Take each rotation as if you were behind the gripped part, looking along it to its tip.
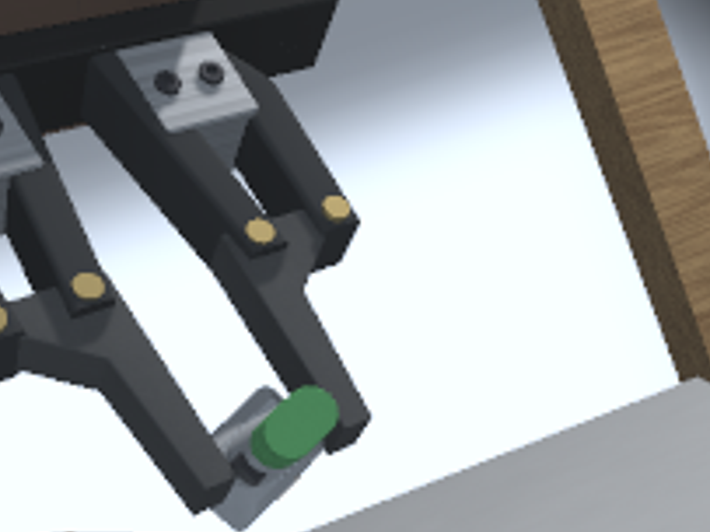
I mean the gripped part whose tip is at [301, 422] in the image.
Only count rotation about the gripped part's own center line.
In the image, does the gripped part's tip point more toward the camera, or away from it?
Toward
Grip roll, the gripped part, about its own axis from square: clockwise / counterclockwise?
Clockwise
